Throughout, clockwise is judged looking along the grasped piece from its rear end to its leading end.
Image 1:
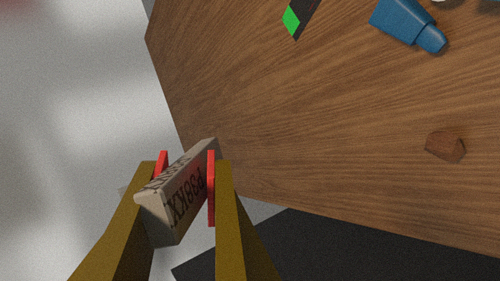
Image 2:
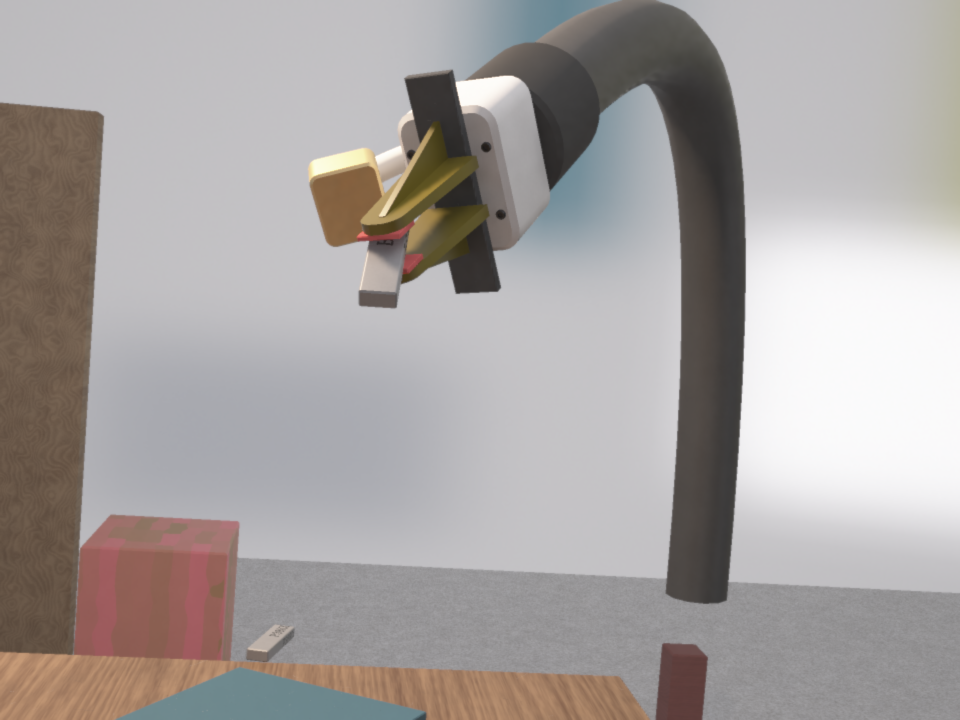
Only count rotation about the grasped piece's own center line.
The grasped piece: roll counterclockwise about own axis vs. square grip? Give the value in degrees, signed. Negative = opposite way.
16
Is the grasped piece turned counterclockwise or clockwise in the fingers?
Counterclockwise
